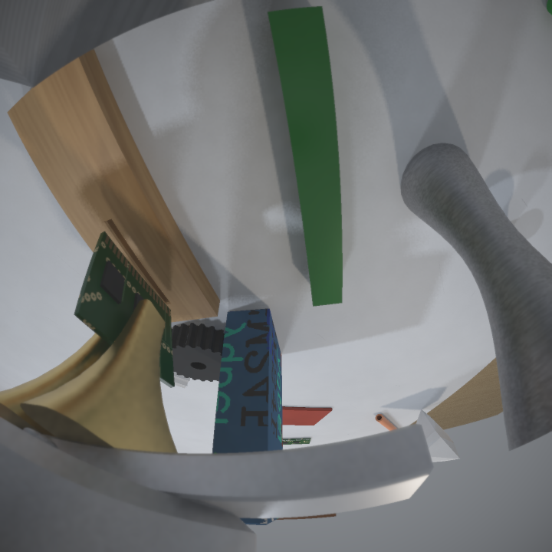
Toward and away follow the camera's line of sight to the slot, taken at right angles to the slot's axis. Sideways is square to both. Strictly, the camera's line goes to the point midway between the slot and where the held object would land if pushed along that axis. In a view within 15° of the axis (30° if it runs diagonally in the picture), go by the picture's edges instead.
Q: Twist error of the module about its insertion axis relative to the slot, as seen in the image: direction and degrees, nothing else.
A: counterclockwise 3°

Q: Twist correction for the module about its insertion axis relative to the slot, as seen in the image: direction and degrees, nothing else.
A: clockwise 3°

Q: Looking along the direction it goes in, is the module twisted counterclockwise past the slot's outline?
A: Yes.

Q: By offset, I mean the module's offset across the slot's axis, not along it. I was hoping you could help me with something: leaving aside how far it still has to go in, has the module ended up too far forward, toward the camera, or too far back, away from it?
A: forward

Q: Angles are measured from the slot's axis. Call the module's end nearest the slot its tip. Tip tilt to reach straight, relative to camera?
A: 11° toward the camera.

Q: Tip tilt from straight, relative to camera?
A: 11° away from the camera.

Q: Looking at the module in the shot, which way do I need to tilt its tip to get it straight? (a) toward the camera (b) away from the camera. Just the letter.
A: a

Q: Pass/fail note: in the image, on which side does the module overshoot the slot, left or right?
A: Right

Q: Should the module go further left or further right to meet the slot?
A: left

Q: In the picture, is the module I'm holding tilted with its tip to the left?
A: Yes
